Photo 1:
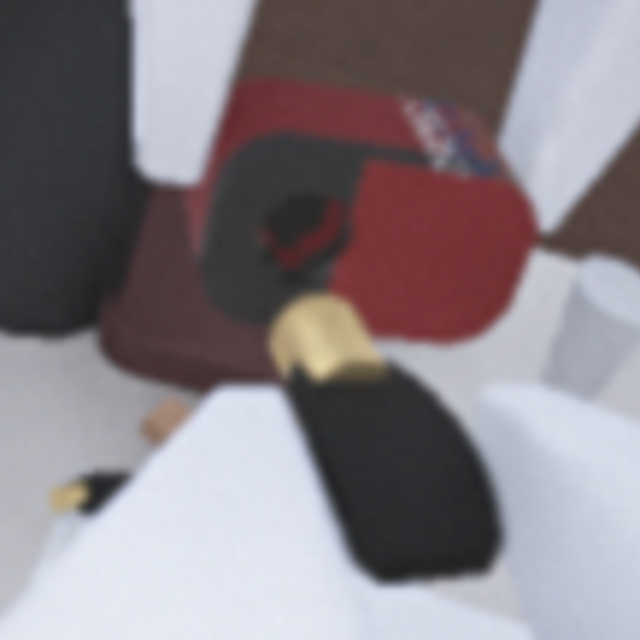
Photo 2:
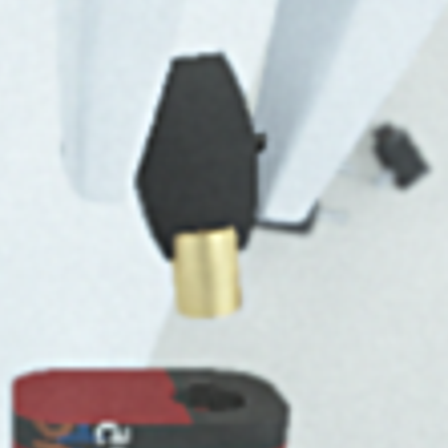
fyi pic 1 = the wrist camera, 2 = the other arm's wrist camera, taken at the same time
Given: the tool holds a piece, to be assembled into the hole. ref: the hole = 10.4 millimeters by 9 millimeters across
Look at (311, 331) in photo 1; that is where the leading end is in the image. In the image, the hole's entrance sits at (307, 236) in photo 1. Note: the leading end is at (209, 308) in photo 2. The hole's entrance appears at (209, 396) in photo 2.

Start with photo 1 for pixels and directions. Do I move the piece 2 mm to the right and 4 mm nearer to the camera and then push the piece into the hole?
Not yet. Swing the piece's rear end 8° to the left and 4° nearer to the camera, pivoting on its leading end. Then make that move, and slide it straight in.

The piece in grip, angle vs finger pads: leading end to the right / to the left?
left
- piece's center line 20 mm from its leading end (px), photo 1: (393, 475)
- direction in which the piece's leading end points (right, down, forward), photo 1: [-0.27, -0.57, 0.78]
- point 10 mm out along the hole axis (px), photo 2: (215, 315)
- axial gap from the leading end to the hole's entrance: 10 mm
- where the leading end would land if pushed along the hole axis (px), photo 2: (203, 384)
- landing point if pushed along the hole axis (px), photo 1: (293, 274)

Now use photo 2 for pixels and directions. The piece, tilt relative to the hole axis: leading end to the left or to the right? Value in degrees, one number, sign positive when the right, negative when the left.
+9
